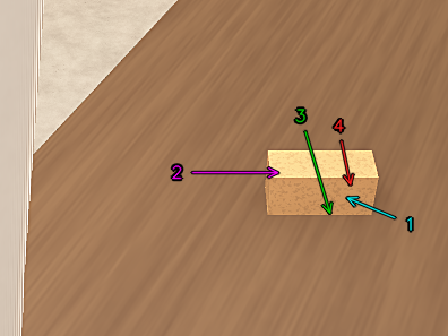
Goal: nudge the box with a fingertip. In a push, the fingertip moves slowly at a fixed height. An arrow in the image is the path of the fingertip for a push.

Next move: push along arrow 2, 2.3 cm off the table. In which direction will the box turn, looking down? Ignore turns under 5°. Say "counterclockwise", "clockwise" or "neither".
neither
